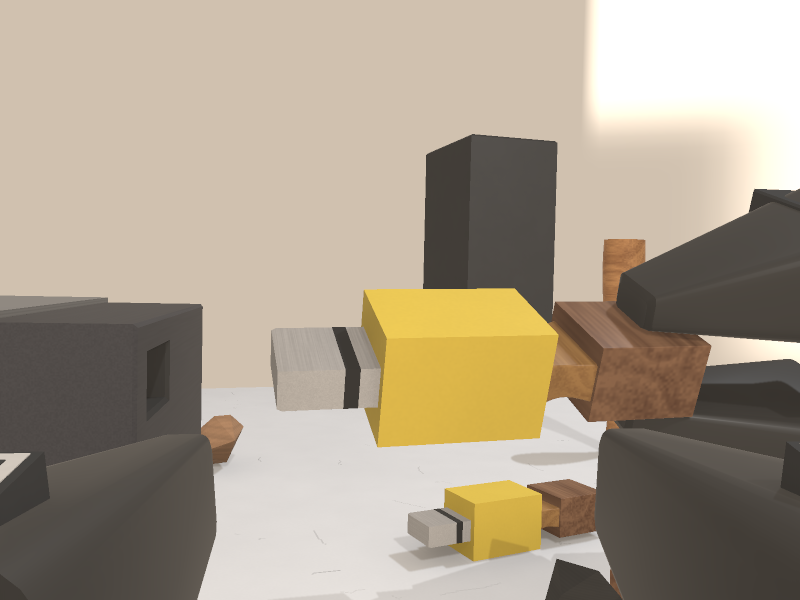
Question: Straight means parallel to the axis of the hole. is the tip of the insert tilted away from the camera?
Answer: no

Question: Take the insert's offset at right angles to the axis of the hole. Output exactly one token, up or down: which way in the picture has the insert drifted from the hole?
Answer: up

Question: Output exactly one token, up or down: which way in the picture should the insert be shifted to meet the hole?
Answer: down

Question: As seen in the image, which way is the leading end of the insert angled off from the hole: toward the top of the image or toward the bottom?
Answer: bottom
